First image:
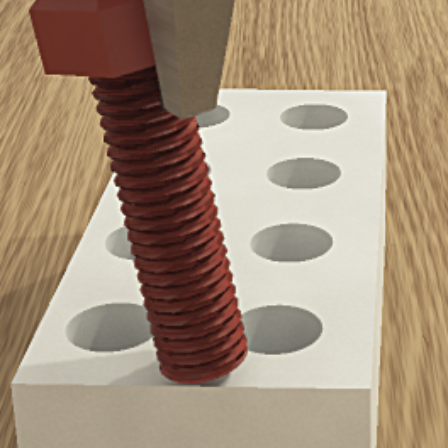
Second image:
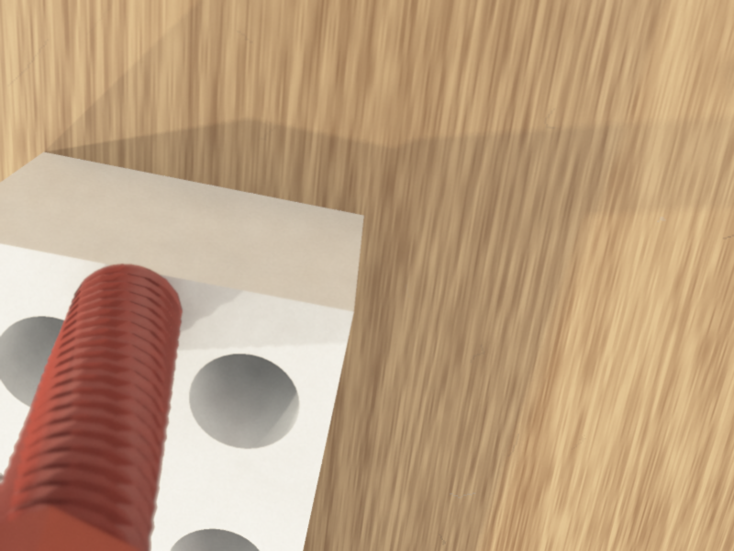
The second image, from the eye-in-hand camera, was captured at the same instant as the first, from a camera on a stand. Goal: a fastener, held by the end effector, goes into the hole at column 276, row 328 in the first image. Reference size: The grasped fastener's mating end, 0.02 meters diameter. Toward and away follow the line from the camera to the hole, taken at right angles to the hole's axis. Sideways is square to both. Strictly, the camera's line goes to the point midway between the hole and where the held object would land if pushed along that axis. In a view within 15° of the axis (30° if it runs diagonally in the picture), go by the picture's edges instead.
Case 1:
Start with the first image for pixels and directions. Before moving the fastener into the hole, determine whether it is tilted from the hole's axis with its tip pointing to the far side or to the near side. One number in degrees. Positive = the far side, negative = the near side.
-3
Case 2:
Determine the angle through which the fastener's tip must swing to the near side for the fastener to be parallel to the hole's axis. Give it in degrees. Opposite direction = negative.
-3
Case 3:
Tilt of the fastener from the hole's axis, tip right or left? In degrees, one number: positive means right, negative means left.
9
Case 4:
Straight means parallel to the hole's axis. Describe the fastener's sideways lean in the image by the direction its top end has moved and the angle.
Left, 9°
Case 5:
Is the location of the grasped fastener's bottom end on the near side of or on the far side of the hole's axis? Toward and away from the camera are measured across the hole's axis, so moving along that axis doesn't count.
Near side
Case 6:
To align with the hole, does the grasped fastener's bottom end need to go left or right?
Right
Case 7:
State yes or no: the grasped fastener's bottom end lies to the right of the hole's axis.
No
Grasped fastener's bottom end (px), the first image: [205, 360]
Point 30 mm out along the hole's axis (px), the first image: [272, 211]
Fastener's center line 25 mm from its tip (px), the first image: [181, 259]
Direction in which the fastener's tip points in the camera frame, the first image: [0.16, 0.93, 0.33]
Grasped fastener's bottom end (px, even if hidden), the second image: [127, 309]
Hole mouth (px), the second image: [50, 366]
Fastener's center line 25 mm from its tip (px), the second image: [108, 386]
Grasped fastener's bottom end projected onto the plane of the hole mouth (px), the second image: [130, 305]
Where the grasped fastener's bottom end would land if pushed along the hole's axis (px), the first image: [205, 367]
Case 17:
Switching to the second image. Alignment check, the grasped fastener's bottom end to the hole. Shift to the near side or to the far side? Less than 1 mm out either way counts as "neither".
Far side
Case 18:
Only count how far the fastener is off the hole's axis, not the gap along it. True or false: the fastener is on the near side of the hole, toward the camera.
True
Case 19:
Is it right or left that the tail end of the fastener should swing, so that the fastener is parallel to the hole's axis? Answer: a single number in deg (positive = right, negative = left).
-9
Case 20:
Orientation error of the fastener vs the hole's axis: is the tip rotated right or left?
Left
